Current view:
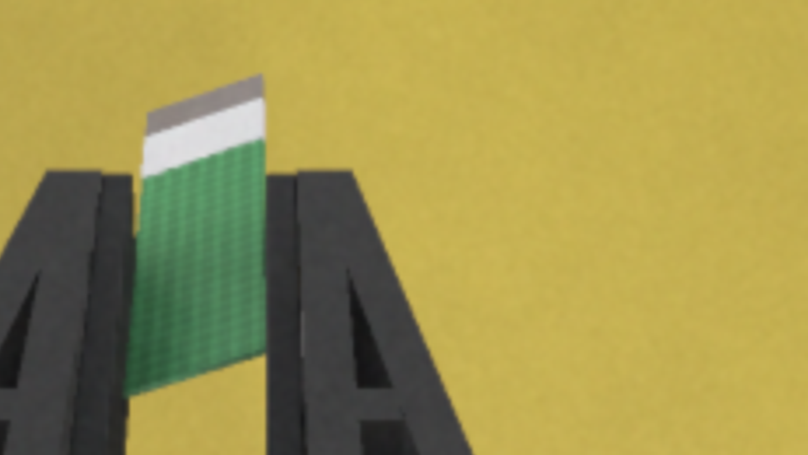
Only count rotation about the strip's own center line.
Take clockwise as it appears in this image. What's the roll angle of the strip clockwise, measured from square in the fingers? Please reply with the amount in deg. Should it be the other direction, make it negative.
-21

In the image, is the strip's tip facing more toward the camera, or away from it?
Away

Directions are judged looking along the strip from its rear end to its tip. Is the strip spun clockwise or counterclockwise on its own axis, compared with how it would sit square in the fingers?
Counterclockwise
